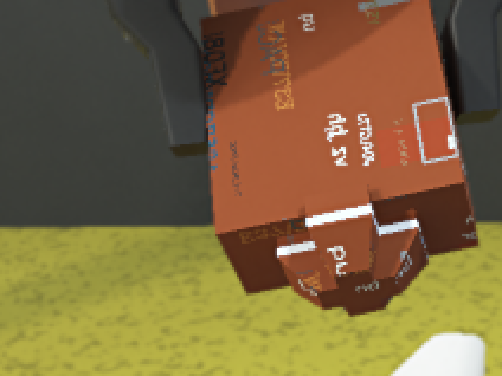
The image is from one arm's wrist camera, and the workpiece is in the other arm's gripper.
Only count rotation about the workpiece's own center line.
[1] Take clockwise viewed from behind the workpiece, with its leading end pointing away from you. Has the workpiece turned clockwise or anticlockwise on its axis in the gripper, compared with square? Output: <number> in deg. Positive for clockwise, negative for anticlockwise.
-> +10
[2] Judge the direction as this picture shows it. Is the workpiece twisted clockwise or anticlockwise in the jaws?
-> anticlockwise
